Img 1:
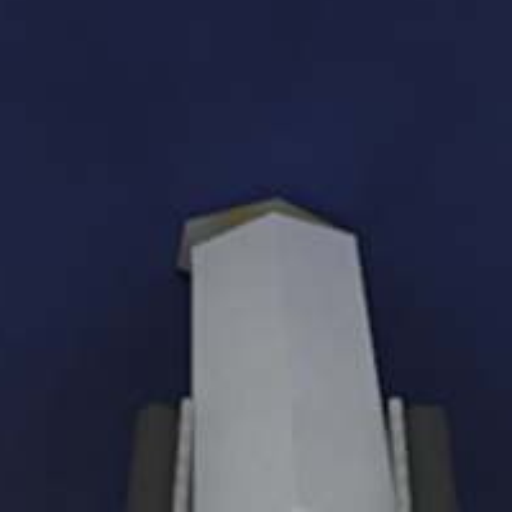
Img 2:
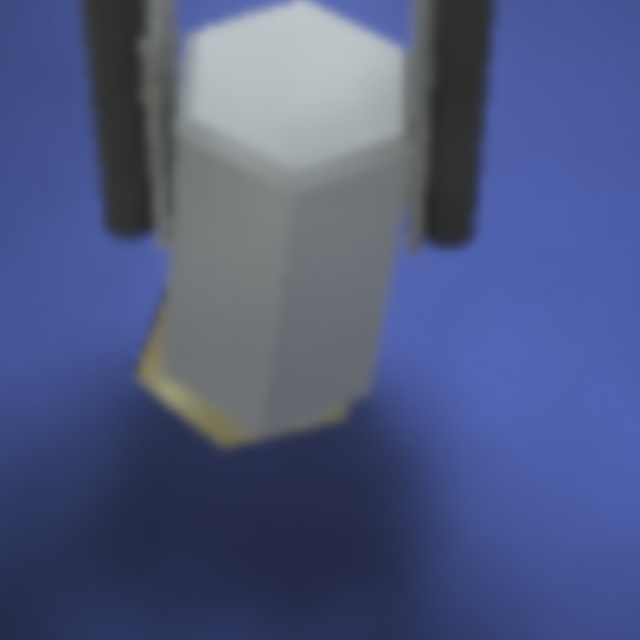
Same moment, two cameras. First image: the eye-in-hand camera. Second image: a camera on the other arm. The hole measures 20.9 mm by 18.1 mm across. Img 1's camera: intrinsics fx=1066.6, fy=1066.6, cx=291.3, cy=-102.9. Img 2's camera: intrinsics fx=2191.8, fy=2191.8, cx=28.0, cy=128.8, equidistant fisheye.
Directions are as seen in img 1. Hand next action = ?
Swing the grasped object's tail end 3° left, pivoting on its tip. Roll it 10° clockwise, as seen from its tail end. Shift the grasped object 1.3 mm left. Then slide it straight in.
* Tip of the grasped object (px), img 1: (273, 261)
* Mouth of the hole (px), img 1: (262, 257)
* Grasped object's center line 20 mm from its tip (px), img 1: (288, 442)
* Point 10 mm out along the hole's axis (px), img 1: (262, 341)
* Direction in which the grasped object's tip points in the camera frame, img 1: [-0.08, -0.59, 0.81]
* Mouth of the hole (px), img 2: (253, 348)
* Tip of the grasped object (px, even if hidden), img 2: (268, 344)
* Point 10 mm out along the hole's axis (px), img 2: (255, 273)
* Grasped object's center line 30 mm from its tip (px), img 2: (297, 96)
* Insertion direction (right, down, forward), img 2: [0.06, 0.68, 0.73]
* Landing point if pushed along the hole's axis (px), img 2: (268, 349)
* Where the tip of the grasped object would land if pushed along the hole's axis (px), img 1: (273, 257)
